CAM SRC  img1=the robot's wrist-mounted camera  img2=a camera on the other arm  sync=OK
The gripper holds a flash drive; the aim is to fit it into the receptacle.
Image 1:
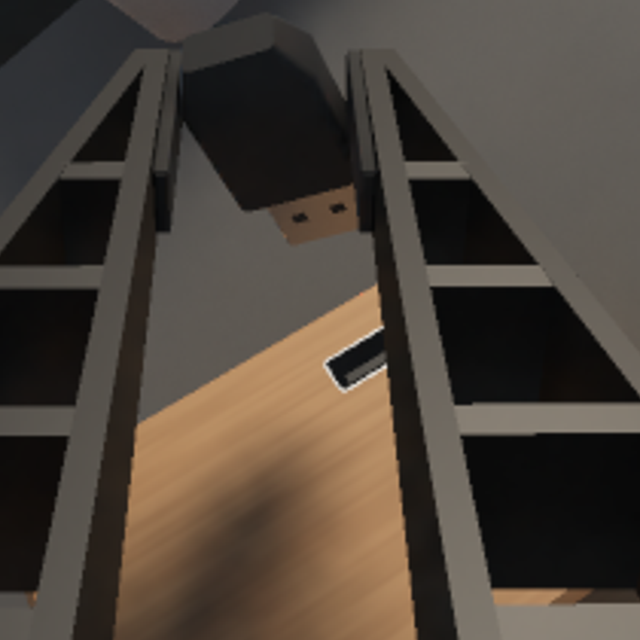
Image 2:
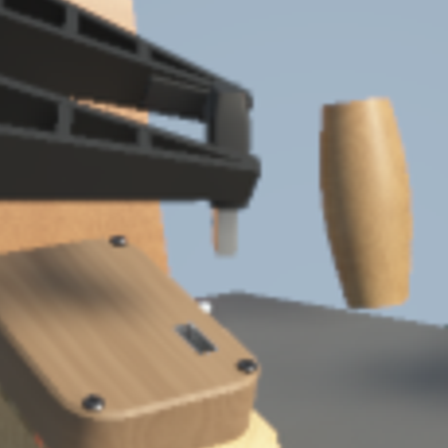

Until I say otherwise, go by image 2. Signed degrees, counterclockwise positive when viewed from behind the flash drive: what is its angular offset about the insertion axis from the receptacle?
-26
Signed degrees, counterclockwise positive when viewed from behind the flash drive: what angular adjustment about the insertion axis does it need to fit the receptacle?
+26
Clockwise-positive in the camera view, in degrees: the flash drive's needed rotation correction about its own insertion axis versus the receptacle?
-26°
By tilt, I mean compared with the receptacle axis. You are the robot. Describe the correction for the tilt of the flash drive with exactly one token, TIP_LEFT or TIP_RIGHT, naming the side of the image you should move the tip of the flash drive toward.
TIP_LEFT
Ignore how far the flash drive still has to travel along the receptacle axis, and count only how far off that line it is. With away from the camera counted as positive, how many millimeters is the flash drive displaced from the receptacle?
2 mm
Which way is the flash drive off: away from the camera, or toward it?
away
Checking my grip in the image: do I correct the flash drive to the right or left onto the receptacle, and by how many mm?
Left, 4 mm
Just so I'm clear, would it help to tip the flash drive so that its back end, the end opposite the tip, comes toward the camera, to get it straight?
Yes
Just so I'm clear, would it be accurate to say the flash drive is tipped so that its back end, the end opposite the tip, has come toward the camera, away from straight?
No
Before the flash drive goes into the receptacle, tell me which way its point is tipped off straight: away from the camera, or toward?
Toward
